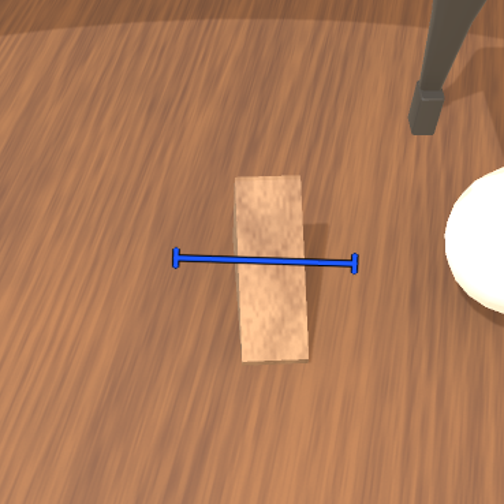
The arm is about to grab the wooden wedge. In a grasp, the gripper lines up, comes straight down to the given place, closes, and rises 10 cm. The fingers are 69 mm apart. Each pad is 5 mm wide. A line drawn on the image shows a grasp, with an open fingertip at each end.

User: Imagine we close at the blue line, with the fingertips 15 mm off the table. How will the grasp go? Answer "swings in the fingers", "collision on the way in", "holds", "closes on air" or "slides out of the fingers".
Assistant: holds
